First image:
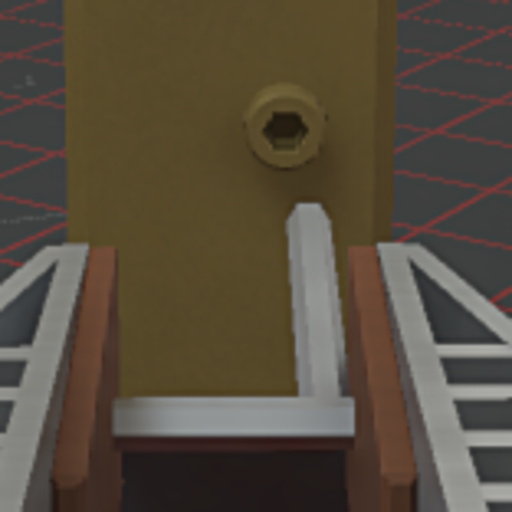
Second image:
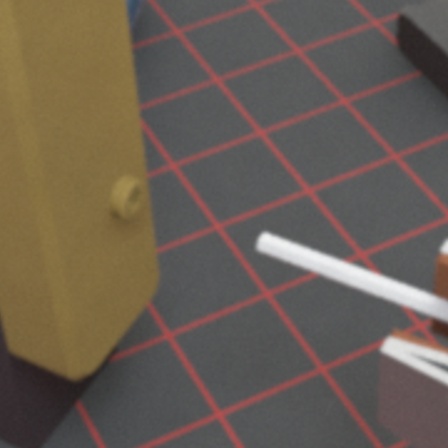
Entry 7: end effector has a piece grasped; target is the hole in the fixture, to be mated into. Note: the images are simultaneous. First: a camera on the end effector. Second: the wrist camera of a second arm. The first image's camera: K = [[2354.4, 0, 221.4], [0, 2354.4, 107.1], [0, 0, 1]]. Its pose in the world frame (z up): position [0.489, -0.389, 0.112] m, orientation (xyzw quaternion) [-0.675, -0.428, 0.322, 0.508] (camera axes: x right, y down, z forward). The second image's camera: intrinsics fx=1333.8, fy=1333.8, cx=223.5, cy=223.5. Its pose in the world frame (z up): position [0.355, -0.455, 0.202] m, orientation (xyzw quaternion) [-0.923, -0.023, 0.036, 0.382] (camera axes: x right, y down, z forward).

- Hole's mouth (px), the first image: (285, 132)
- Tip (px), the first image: (308, 220)
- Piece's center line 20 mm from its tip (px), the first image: (317, 322)
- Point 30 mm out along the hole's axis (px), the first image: (295, 254)
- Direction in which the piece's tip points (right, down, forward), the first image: [0.00, -0.29, 0.96]
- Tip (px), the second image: (260, 242)
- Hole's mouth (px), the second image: (134, 200)
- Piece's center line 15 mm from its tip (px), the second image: (350, 275)
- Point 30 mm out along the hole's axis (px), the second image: (304, 263)
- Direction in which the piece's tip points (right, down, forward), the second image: [-0.87, -0.33, 0.37]
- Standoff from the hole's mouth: 22.0 mm
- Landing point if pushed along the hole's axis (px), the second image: (138, 197)
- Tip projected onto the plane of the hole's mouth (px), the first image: (299, 134)
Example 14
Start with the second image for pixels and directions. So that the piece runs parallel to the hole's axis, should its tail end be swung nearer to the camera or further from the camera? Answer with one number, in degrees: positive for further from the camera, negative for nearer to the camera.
0
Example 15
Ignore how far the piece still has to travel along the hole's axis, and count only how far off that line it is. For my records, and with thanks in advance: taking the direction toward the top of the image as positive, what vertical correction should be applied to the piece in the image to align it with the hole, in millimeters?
-0.8 mm
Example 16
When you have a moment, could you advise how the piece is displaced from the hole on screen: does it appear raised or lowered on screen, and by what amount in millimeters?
Raised, 0.8 mm
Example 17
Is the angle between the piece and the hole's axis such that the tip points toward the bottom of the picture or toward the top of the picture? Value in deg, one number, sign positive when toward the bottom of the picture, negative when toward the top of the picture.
0
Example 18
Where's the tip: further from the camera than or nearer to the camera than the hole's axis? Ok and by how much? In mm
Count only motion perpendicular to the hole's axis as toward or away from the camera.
0.9 mm further
